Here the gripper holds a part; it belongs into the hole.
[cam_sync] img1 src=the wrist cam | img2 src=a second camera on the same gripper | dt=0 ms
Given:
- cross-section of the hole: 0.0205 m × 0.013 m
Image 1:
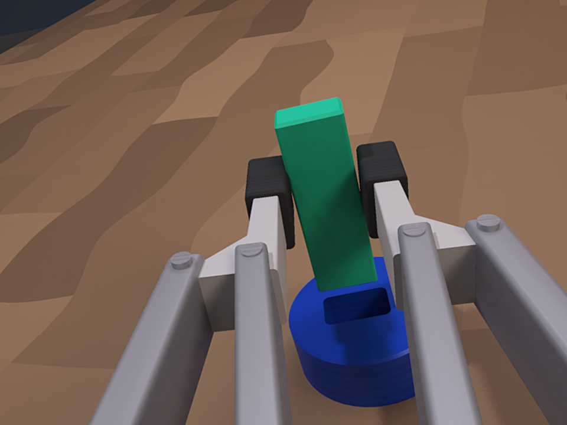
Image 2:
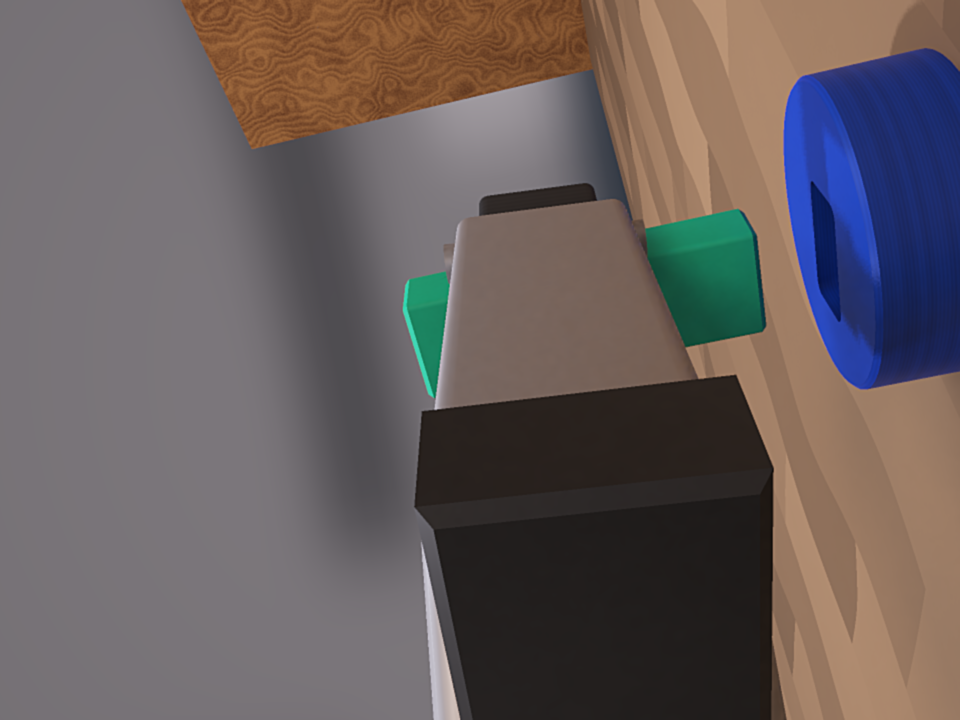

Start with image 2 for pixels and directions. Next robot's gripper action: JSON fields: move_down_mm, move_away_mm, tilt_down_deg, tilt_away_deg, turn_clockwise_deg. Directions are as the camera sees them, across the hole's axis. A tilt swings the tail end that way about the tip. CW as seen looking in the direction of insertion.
{"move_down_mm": -0.4, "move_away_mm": -0.8, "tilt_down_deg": 0, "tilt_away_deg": 0, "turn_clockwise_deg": 0}

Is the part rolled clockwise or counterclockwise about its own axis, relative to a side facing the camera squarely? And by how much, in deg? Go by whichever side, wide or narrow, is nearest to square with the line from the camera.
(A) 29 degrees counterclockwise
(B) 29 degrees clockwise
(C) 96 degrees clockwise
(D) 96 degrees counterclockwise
B
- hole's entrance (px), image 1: (356, 305)
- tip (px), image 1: (346, 277)
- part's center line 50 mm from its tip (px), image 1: (312, 130)
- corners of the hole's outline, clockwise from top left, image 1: (322, 298), (385, 286), (391, 313), (325, 325)
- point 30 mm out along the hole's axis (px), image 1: (337, 226)
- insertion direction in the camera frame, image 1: [0.24, 0.83, 0.50]
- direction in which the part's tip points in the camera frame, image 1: [0.24, 0.83, 0.51]
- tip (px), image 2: (755, 269)
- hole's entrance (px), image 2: (825, 251)
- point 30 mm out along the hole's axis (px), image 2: (637, 291)
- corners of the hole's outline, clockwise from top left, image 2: (809, 176), (833, 209), (841, 327), (818, 289)
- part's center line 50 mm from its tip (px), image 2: (451, 332)
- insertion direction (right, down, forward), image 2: [0.97, -0.20, -0.11]
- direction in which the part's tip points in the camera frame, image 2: [0.97, -0.20, -0.11]
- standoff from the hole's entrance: 11.0 mm
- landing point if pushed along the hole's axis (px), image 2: (824, 254)
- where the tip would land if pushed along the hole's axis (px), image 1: (353, 304)
